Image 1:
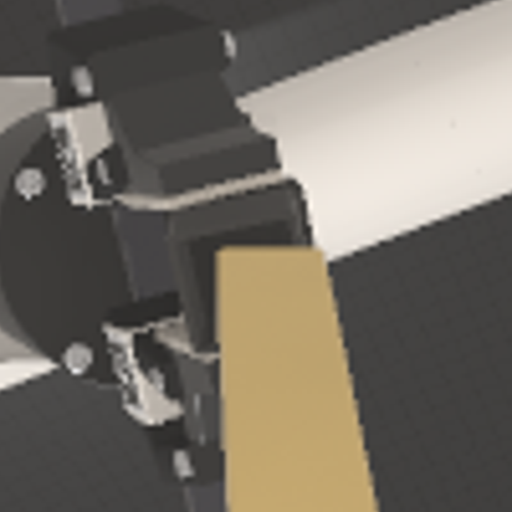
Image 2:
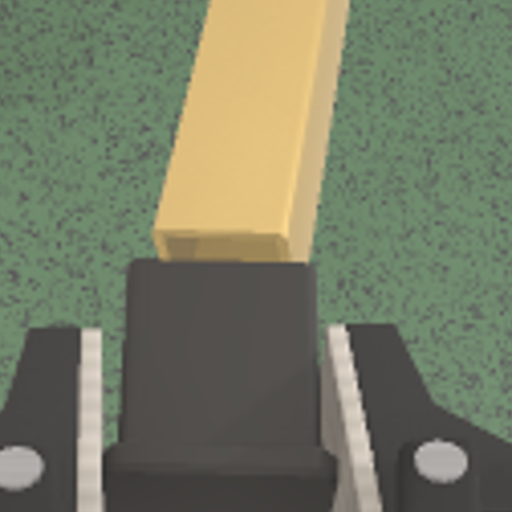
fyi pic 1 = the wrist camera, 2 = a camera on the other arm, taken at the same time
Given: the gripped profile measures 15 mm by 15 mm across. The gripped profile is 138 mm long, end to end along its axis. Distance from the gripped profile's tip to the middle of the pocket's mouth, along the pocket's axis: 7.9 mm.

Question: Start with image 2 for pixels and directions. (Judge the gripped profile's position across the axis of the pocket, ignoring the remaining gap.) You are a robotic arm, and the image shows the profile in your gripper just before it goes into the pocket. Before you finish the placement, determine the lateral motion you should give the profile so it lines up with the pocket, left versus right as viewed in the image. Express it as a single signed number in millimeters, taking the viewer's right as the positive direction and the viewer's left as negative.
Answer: -0.9 mm
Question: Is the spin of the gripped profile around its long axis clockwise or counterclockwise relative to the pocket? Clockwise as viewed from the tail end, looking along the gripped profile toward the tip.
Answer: Clockwise
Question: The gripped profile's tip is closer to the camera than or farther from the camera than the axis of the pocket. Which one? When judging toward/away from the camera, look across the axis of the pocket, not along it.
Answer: Farther
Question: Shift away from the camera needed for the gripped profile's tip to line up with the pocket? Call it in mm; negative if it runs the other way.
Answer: -3.8
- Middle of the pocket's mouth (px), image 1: (243, 283)
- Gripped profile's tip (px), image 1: (270, 297)
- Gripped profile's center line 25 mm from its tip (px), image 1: (279, 368)
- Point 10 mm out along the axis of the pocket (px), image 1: (242, 298)
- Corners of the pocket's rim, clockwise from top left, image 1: (175, 242), (287, 218), (310, 325), (200, 348)
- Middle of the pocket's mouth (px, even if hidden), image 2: (219, 313)
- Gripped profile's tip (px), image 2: (228, 273)
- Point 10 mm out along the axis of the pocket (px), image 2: (219, 237)
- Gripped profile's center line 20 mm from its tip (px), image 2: (255, 139)
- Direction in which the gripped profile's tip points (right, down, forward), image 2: [-0.21, 0.84, -0.49]
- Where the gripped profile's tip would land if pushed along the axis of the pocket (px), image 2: (227, 333)
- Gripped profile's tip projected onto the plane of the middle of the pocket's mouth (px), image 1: (270, 285)
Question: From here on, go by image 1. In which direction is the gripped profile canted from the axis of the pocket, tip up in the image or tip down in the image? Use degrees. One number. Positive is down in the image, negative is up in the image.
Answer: -9
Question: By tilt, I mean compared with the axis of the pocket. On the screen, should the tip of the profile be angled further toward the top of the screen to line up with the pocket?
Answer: No
